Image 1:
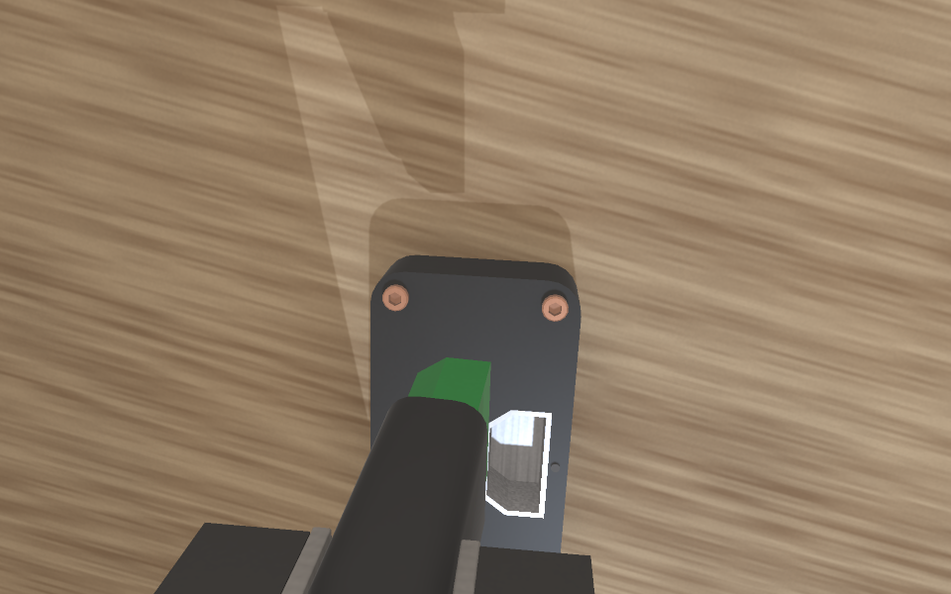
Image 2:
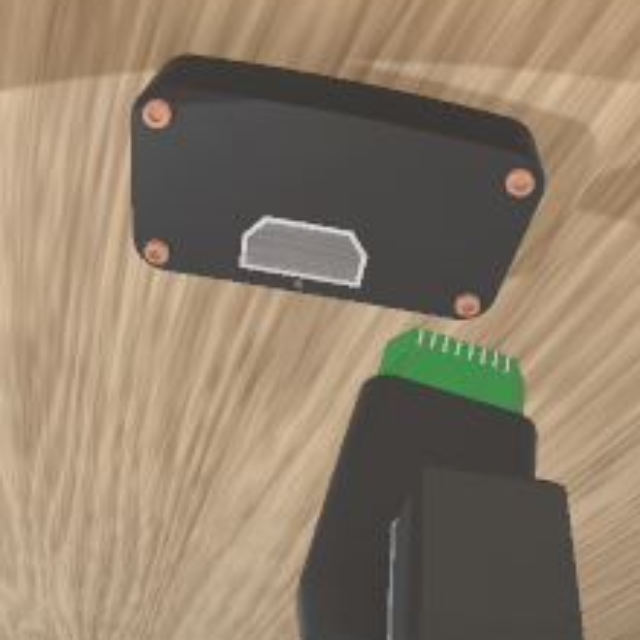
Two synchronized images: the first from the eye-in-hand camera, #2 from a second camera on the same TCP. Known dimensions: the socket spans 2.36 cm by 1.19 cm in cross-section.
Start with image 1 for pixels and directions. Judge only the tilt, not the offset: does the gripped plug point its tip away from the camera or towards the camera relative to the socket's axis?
Towards

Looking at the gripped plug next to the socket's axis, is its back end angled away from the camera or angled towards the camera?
Away

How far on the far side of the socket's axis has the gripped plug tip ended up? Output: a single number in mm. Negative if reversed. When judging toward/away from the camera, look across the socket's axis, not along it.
-26.6

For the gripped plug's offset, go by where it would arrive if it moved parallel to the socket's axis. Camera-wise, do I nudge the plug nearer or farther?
farther

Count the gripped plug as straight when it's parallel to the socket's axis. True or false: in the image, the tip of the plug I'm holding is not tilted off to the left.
True

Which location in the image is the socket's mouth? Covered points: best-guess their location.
(515, 464)

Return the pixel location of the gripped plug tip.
(453, 417)

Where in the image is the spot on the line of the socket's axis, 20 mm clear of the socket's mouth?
(512, 516)

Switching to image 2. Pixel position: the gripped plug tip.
(455, 367)

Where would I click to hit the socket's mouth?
(303, 251)

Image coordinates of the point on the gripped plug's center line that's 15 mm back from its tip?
(442, 435)

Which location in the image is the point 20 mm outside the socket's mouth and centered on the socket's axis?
(290, 320)

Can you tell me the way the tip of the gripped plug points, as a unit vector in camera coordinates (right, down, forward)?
[0.11, -0.67, 0.73]

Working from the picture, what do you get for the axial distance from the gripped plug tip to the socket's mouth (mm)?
34.7 mm

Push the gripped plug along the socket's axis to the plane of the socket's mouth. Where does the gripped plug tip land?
(448, 235)

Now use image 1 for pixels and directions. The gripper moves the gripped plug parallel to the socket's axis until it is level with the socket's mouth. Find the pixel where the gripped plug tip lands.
(472, 343)
